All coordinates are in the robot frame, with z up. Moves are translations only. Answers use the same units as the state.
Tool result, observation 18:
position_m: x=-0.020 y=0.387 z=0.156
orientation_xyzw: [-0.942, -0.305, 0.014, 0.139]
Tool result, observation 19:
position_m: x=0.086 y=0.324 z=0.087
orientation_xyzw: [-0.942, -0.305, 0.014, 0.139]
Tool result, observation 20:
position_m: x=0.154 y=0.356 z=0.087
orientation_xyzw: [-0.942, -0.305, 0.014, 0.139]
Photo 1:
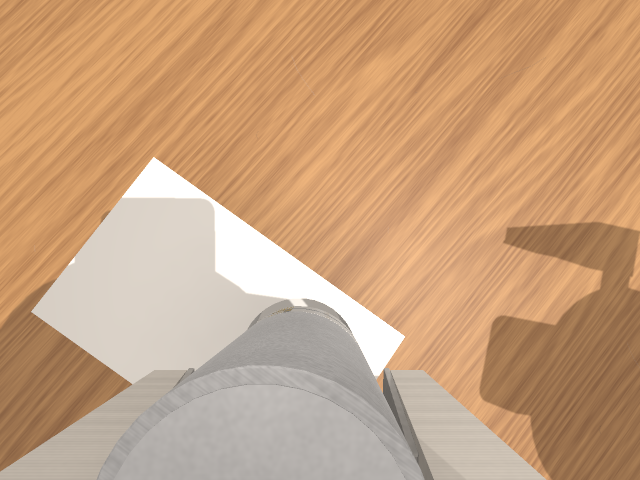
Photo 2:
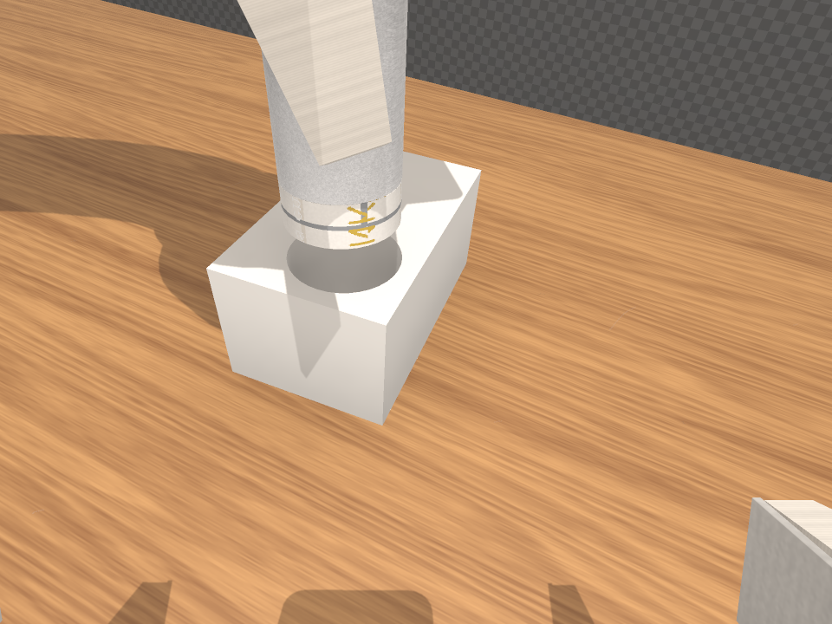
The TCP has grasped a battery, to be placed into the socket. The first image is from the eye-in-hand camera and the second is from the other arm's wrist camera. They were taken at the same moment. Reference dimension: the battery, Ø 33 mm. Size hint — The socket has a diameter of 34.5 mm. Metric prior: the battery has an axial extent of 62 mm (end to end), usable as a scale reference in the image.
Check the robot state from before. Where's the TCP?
x=0.154 y=0.356 z=0.087
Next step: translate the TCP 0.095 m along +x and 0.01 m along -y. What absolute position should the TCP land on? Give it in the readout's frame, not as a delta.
x=0.249 y=0.346 z=0.087
